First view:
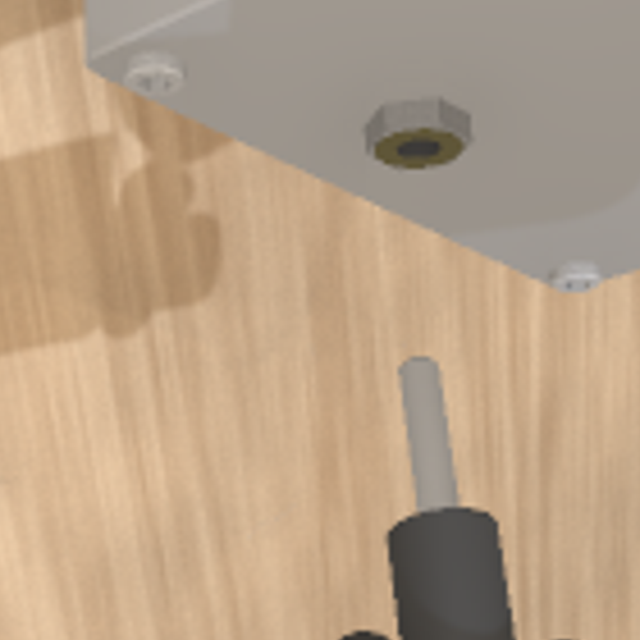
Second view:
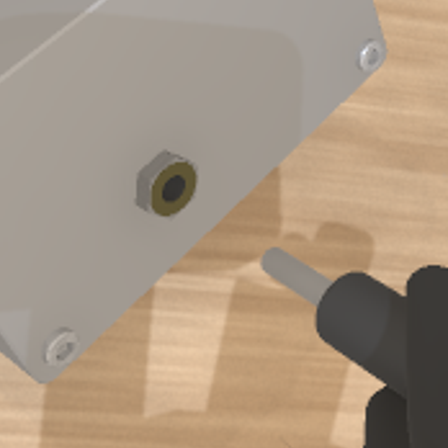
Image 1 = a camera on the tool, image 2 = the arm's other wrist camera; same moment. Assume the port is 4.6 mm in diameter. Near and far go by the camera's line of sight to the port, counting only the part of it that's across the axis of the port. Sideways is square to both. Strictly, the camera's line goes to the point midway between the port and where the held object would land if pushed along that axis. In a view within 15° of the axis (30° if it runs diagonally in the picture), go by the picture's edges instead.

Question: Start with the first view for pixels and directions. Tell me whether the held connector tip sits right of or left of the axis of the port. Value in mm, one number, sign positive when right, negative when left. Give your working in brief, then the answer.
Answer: Leading end at (418, 363), port at (418, 148)
Gap along the axis ≈ 23.1 mm
Pushed straight in, it lands at (405, 145)
Its miss has a component of 13.4 px left
Scale that way ≈ 9.98 px/mm
Offset = 13.4 / 9.98 = 1.3 mm
So: -1.3
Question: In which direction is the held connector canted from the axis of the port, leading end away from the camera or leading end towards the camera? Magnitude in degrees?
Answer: Away, 10°
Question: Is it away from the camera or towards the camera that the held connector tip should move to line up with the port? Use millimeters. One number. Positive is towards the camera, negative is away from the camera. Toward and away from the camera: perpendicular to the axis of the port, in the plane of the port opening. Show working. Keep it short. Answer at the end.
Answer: The first view: leading end at (418, 363), port at (418, 148)
The second view: leading end at (270, 258), port at (173, 188)
Let g be the gap along the axis, d the offset away from the first view's camera, and s the offset to the right in the first view
s ≈ -1.3 mm
In the first view it looks 20.5 mm out along the axis: 0.9 g + 0.43 d = 20.5
In the second view it looks 1.6 mm across the axis (down is positive): -0.51 d - 0.86 s = 1.6
Solving: g = 23.2 mm, d = -0.9 mm
So: -0.9
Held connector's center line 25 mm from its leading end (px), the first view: (451, 601)
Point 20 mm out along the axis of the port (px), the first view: (430, 335)
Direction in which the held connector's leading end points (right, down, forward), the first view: [-0.11, -0.88, 0.47]
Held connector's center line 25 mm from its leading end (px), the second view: (380, 330)
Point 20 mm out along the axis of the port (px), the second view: (261, 240)
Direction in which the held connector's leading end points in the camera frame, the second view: [-0.65, -0.24, 0.72]
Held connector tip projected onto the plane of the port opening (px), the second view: (167, 197)
